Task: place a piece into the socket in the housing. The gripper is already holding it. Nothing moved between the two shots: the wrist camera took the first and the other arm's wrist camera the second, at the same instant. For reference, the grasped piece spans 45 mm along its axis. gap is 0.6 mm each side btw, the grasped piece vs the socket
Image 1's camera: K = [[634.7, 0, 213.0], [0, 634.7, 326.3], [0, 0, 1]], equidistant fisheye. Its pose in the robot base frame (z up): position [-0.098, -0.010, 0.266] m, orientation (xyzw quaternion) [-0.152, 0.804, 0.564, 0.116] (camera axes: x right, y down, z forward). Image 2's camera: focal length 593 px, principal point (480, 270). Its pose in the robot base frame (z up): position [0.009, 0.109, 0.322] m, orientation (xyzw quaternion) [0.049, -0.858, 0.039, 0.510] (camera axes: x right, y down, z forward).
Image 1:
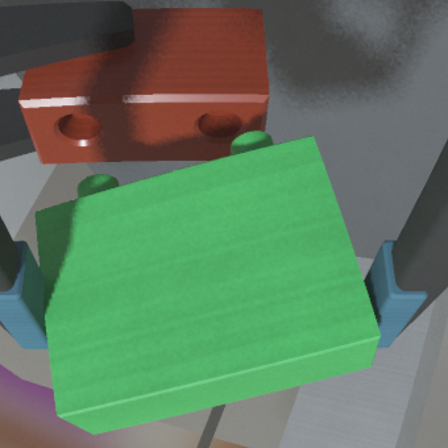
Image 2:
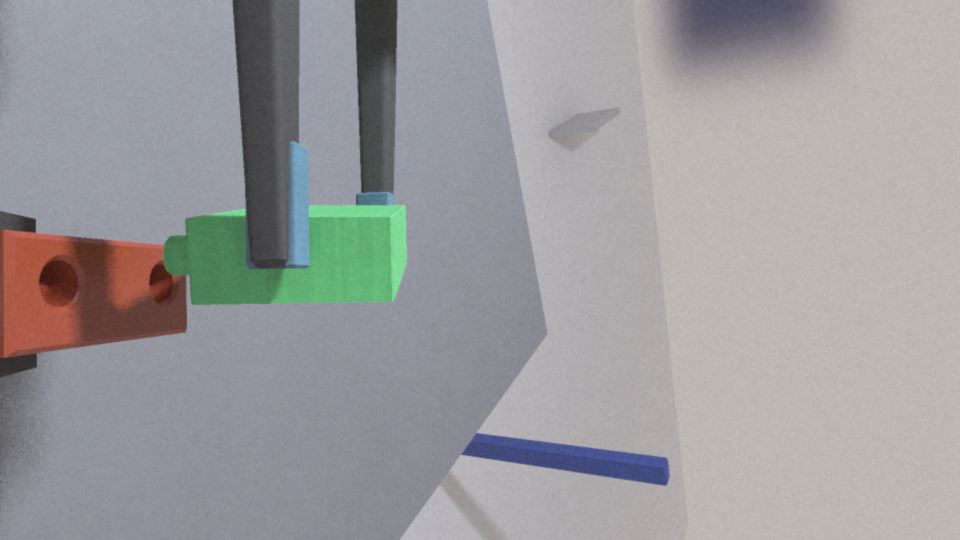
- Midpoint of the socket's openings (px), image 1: (148, 128)
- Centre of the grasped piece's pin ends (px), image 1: (173, 162)
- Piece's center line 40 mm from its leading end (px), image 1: (216, 360)
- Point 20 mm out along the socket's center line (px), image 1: (143, 206)
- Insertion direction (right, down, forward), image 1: [-0.01, -0.93, 0.37]
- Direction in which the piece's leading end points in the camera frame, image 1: [-0.20, -0.91, 0.35]
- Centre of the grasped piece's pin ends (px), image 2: (199, 247)
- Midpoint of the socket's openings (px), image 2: (119, 283)
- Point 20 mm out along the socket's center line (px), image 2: (204, 281)
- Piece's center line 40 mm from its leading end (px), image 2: (377, 245)
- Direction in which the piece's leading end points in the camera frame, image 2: [-1.00, 0.01, -0.07]
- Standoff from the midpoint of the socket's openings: 0.0152 m
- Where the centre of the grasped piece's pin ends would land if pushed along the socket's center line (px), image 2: (138, 249)
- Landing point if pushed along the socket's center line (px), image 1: (175, 103)
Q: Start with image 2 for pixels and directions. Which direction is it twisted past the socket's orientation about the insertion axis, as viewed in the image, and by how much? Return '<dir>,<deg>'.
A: counterclockwise,10
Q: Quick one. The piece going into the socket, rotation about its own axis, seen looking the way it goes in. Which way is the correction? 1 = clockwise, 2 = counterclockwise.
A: 1
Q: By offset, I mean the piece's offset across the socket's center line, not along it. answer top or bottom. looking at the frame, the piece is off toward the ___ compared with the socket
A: top
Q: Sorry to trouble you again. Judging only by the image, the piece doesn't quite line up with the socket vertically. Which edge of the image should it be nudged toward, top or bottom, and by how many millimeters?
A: Bottom, 7.6 mm
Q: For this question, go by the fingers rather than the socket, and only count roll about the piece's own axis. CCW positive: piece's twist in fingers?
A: +10°
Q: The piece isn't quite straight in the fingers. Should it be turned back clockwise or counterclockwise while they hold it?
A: It should be turned back clockwise, 10 degrees.
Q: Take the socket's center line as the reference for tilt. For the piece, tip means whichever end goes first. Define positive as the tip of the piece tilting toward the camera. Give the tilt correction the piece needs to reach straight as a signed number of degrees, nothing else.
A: -11
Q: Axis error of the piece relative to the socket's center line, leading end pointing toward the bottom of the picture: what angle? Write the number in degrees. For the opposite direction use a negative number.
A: -1
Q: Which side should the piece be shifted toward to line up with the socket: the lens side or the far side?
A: the lens side
